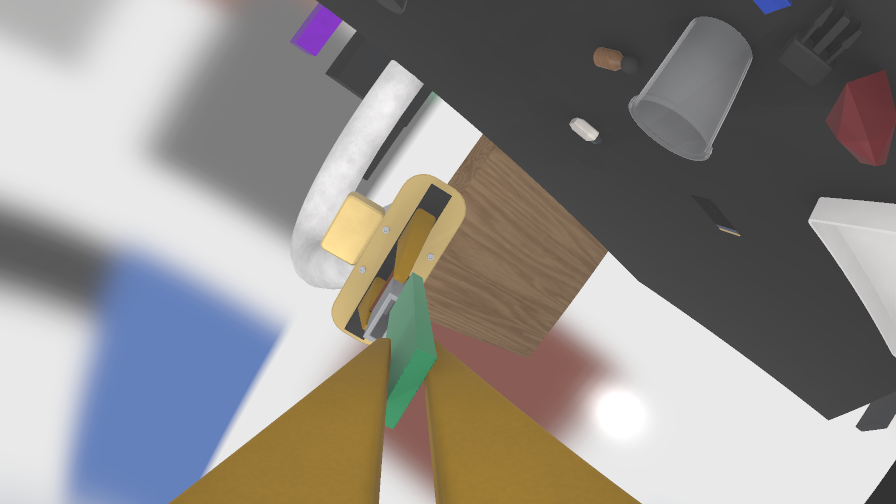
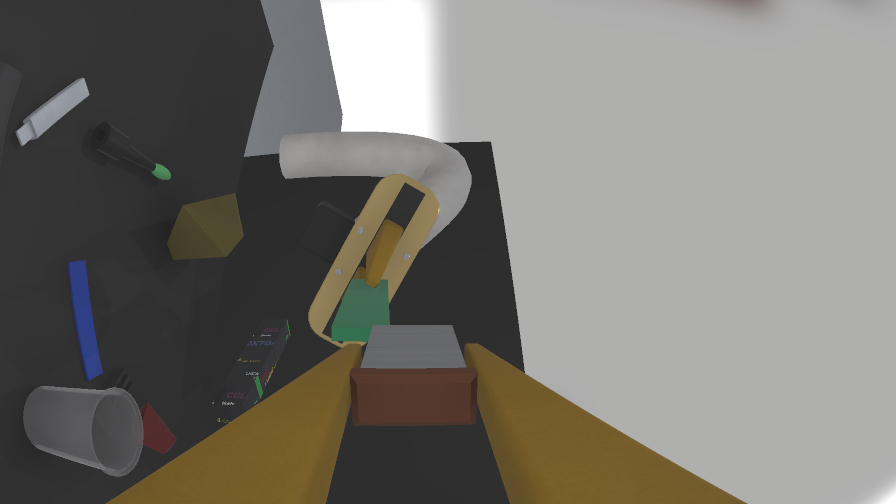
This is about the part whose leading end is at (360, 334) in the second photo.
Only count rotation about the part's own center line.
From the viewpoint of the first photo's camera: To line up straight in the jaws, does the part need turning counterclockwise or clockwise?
counterclockwise
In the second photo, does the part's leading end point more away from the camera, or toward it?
toward
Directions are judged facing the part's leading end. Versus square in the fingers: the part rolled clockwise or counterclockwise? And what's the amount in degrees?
counterclockwise, 28°
